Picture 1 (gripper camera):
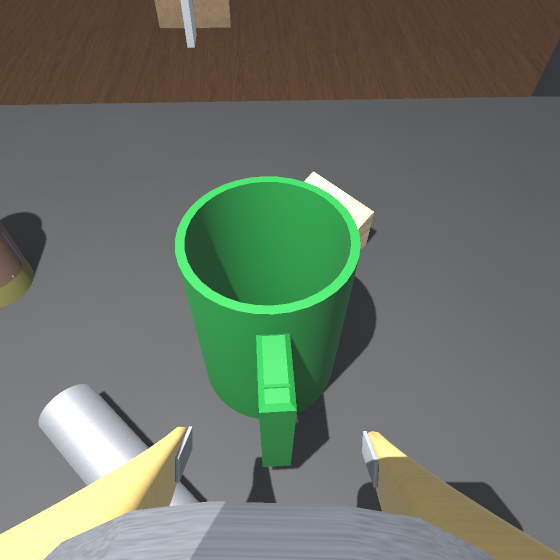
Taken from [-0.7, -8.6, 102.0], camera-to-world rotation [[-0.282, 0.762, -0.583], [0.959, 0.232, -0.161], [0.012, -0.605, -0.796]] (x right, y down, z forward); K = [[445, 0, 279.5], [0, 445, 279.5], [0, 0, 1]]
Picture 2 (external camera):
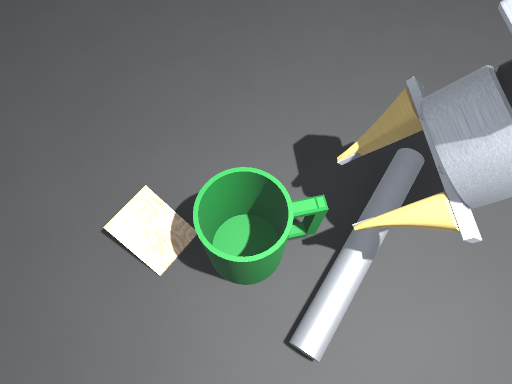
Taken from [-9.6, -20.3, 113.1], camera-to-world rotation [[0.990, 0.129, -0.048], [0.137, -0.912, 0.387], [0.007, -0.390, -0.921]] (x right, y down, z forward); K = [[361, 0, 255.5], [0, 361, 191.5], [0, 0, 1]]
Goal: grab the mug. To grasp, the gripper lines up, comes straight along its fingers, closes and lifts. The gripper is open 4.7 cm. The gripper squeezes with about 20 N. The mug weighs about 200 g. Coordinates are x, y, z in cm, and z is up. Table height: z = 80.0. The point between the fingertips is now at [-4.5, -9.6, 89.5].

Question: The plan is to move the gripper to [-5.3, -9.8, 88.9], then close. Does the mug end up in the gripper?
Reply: No

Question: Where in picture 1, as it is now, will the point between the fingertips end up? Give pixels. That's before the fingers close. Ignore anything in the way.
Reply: [280, 415]

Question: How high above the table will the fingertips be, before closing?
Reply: 8.9 cm

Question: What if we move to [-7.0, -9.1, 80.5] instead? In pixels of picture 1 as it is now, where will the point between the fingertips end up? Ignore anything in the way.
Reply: [300, 452]

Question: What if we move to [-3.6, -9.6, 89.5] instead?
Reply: [268, 471]

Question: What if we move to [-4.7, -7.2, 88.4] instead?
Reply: [359, 468]

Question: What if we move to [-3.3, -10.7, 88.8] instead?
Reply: [227, 476]

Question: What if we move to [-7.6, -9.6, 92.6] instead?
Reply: [312, 287]

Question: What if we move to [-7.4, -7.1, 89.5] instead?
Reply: [382, 370]
